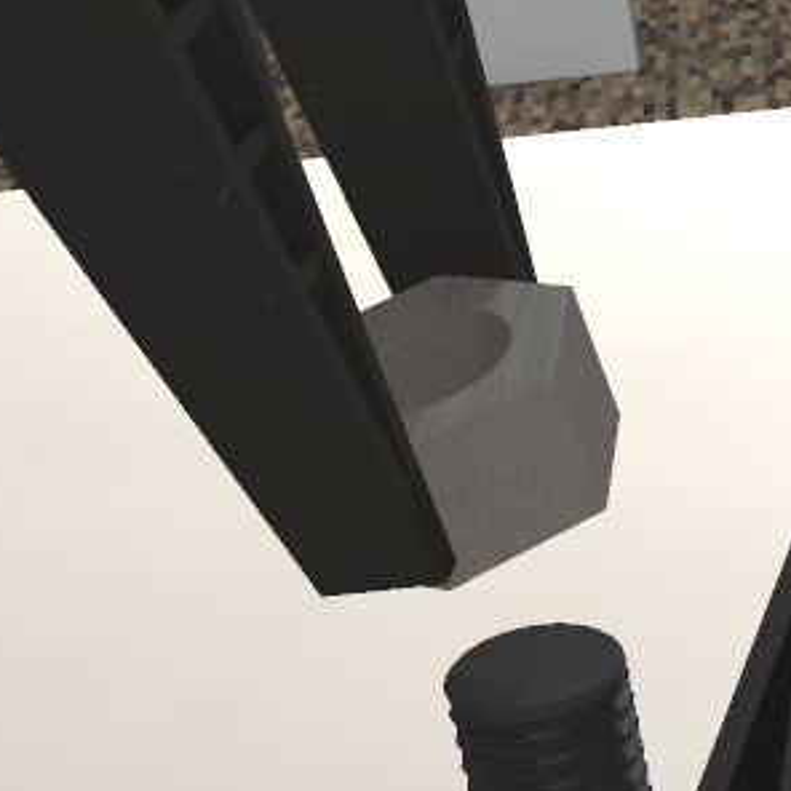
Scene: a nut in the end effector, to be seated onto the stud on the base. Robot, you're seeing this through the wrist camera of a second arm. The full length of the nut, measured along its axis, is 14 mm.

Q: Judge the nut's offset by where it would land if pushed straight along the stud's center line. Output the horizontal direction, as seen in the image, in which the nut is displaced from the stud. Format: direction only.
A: left
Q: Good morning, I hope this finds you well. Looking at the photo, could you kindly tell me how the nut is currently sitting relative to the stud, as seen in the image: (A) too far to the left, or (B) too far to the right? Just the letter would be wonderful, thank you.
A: A
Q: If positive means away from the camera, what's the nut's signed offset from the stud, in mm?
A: +10.9 mm
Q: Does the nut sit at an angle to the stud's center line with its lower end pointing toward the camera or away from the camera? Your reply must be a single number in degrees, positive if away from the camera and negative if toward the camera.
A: 5.9
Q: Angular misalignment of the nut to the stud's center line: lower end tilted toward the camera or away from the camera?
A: Away
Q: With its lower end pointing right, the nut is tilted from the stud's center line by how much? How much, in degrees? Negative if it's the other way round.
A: 9.3
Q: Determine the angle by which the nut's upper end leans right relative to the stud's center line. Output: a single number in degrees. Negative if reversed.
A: -9.3
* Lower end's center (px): (471,492)
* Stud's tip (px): (534,665)
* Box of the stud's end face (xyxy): [448, 623, 618, 709]
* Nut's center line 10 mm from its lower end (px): (430,396)
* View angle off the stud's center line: 61.3°
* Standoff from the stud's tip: 12.0 mm
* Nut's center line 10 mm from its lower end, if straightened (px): (448,387)
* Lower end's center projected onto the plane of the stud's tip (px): (498,612)
